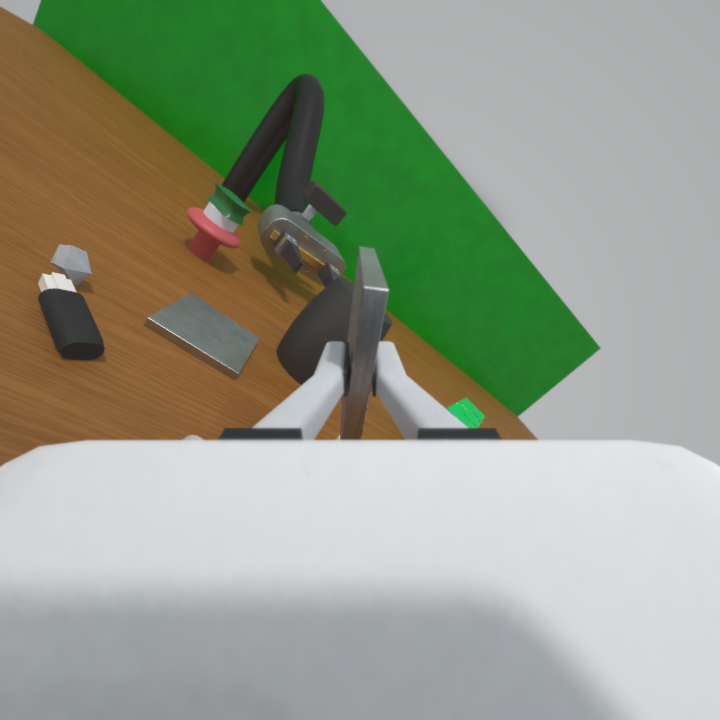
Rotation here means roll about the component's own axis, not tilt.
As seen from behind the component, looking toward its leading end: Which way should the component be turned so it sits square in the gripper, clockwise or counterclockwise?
counterclockwise

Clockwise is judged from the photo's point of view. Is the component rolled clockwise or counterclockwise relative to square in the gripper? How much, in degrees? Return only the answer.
8° clockwise

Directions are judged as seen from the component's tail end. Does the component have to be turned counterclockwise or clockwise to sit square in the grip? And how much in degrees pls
8° counterclockwise

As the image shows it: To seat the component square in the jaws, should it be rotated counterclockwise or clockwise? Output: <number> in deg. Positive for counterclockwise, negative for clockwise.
+8
